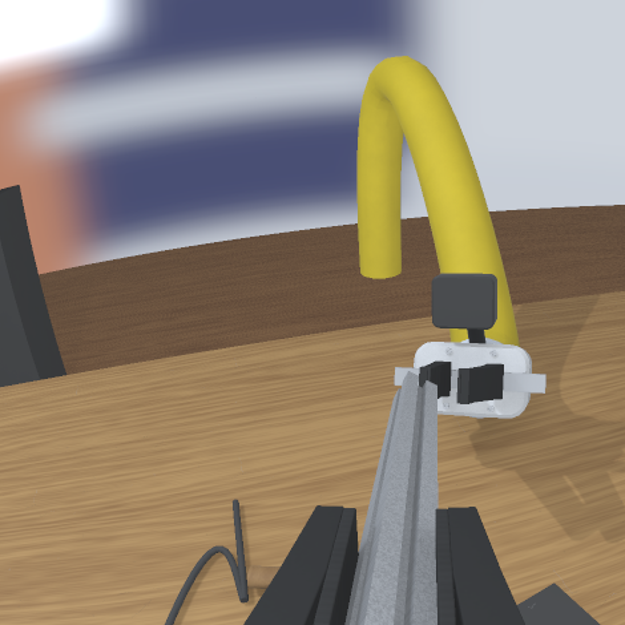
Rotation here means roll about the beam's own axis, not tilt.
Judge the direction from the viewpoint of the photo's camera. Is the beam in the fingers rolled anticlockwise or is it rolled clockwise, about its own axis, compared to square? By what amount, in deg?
Clockwise, 28°
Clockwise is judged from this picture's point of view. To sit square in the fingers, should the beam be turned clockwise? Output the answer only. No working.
No
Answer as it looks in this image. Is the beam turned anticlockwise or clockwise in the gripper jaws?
Clockwise
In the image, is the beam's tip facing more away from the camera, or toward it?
Away
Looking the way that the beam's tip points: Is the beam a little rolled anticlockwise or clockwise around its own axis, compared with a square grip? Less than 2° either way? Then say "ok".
Clockwise
